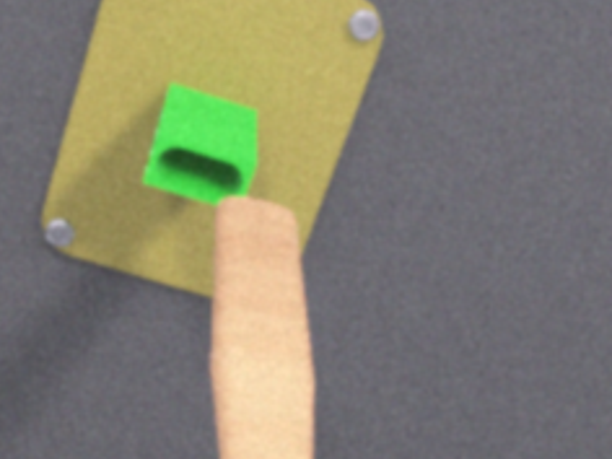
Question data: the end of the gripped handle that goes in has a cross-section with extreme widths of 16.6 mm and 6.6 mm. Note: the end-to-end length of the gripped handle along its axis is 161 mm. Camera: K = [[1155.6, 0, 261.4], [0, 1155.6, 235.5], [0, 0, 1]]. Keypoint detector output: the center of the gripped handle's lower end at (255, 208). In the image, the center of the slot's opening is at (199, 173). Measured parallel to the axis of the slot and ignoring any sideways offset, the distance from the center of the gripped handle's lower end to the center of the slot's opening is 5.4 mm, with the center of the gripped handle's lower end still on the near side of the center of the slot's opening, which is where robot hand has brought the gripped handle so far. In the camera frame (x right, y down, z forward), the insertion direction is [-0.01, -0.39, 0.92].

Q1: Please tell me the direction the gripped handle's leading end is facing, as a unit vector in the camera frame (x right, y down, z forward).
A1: [-0.02, -0.47, 0.88]

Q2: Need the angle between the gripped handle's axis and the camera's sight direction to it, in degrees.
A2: 26.4°

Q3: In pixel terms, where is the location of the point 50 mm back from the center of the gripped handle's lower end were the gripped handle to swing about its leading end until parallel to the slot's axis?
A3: (255, 318)

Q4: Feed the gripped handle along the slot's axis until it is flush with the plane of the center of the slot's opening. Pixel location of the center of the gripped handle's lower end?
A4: (255, 198)

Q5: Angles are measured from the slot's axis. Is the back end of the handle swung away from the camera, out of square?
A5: Yes

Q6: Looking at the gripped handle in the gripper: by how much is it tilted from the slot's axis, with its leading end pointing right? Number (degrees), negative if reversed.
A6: -1.4

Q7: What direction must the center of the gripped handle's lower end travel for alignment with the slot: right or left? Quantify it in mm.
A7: left, 12.0 mm

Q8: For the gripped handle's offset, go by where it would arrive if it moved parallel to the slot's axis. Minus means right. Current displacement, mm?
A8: -12.0 mm

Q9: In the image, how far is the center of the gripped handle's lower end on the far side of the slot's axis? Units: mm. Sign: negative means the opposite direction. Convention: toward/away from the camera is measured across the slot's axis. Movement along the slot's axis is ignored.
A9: 4.8
